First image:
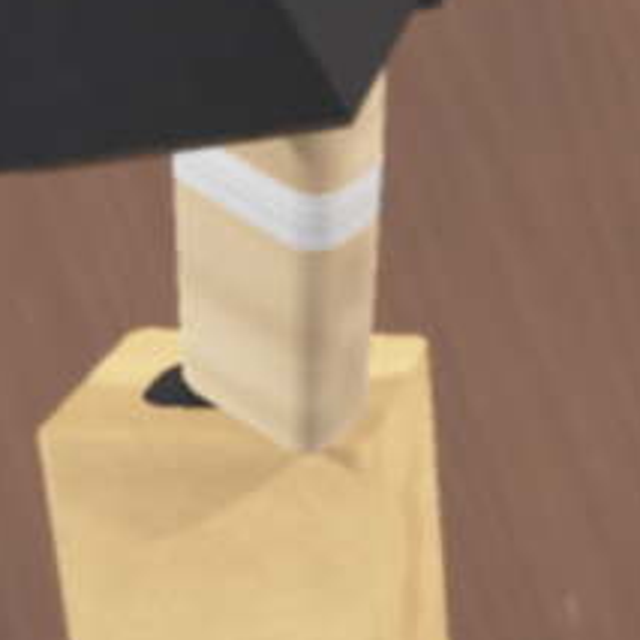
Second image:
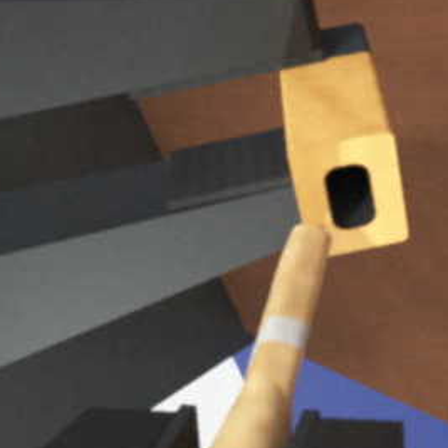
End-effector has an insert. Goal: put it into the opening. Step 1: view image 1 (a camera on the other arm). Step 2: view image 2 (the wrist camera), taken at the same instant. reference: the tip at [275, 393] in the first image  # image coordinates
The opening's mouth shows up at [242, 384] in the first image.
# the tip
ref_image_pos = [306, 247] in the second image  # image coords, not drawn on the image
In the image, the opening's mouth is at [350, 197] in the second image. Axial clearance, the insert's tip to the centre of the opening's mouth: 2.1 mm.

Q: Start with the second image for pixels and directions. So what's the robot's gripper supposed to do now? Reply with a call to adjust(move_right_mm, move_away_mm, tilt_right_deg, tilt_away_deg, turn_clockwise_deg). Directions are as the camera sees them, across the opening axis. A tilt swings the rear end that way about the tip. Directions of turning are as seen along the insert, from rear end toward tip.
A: adjust(4.7, -3.3, 18, -13, -26)
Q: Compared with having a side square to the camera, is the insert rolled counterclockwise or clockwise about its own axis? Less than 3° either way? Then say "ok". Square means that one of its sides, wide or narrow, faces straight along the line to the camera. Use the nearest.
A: clockwise
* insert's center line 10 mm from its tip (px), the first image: [276, 189]
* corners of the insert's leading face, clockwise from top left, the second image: [296, 220], [336, 231], [316, 272], [278, 261]
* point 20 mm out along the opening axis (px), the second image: [377, 344]
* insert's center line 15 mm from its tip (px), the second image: [267, 390]
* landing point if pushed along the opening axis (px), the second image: [305, 233]
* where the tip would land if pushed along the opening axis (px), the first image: [280, 444]
